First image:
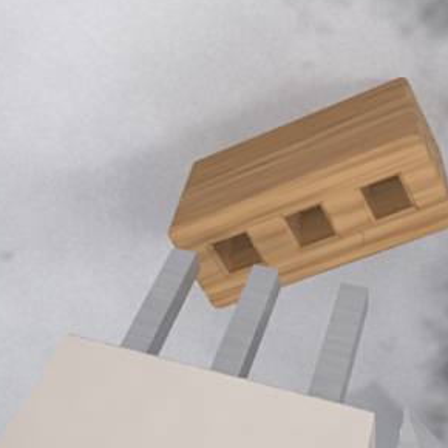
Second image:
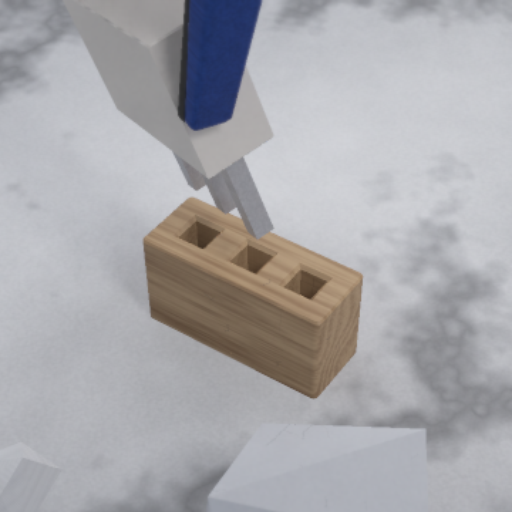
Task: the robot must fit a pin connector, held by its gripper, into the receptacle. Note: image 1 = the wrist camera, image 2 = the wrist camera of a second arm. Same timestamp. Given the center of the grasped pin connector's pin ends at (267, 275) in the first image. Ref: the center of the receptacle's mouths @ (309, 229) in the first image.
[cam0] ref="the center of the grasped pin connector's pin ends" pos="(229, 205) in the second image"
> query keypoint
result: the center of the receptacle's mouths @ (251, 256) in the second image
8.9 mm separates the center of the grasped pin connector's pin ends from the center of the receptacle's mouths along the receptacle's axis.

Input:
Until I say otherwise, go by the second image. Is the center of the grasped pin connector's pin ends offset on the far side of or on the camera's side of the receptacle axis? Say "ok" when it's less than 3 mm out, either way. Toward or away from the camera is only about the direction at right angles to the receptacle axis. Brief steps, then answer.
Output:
The second image: tip at (229, 205), receptacle at (251, 256)
The first image: tip at (267, 275), receptacle at (309, 229)
Let g be the gap along the axis, d the offset away from the second image's camera, and s the offset to the right in the second image
s ≈ -3.9 mm
In the second image it looks 9.2 mm out along the axis: 0.74 g + 0.67 d + 0.01 s = 9.2
In the first image it looks -5.3 mm across the axis (right is positive): -0.9 d + 0.44 s = -5.3
Solving: g = 8.9 mm, d = 4.0 mm
Answer: Far side
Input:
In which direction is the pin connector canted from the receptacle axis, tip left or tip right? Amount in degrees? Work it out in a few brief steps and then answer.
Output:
Tip at (229, 205)
30 mm back along its center line: (164, 63)
If it were straight, that would be at (225, 62)
The difference has a component of 61.5 px left
At about 6.11 px/mm, that's 61.5 / 6.11 = 10.1 mm
Its back end leans asin(10.1 / 30) = 20° that way, so its tip points right
Answer: 20 degrees right
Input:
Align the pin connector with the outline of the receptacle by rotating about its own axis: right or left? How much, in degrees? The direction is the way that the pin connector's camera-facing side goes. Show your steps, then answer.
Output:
Across its tip, its midline runs from (221, 210) to (237, 200)
Matched to the receptacle, that would run from (223, 211) to (234, 199)
So it's rolled about 24° left
Answer: 24 degrees right
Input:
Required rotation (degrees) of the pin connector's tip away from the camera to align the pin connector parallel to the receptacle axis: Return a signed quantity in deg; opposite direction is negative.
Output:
5
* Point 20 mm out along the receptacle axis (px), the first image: (304, 326)
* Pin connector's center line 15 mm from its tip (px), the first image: (228, 375)
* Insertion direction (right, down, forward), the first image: [0.08, -0.39, 0.92]
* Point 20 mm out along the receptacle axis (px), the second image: (250, 170)
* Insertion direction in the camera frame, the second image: [-0.01, 0.64, 0.77]
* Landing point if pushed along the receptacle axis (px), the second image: (230, 242)
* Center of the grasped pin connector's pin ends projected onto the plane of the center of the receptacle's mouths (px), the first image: (273, 236)
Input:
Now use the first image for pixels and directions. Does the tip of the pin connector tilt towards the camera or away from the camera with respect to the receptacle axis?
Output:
Towards
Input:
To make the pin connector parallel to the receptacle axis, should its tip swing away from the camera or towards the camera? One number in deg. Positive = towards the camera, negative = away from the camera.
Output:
-16
